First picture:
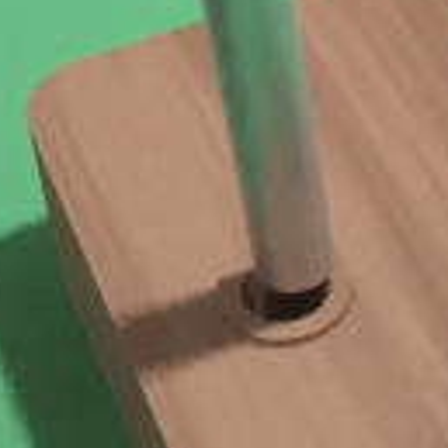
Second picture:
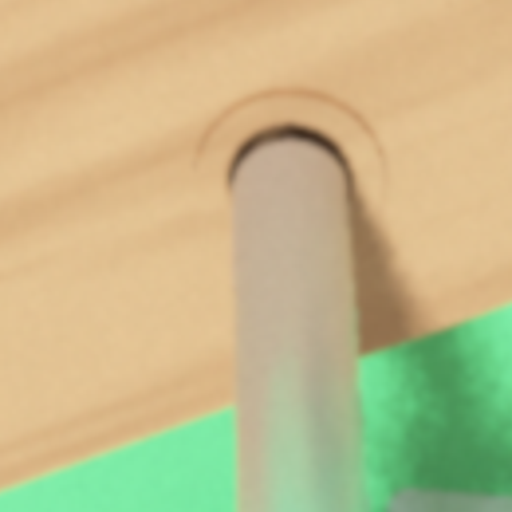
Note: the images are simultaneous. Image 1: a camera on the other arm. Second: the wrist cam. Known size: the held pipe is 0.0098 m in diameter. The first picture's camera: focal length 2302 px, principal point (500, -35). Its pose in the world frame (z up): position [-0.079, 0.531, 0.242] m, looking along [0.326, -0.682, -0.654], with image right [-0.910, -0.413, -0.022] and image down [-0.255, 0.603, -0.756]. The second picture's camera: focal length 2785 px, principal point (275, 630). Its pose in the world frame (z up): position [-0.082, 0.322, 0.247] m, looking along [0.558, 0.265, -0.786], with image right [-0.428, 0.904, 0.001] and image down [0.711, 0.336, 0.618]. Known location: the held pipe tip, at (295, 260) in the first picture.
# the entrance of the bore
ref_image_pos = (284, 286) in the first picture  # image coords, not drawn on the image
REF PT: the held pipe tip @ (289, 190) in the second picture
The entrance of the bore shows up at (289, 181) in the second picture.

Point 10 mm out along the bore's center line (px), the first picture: (277, 231)
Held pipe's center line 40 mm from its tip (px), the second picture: (301, 471)
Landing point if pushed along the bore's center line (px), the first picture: (298, 286)
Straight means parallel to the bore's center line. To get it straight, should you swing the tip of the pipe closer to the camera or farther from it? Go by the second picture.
farther
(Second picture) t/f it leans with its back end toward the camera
false
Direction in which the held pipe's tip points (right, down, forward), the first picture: [0.06, 0.74, 0.67]
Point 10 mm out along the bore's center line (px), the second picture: (290, 239)
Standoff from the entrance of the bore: 4.6 mm
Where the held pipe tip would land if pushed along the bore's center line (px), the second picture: (289, 164)
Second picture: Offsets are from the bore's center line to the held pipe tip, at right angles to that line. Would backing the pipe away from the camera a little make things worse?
No
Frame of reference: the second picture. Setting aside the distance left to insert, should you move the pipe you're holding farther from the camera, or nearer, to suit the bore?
Farther
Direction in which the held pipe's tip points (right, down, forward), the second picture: [-0.02, -0.65, 0.76]
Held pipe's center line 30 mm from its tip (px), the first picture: (263, 84)
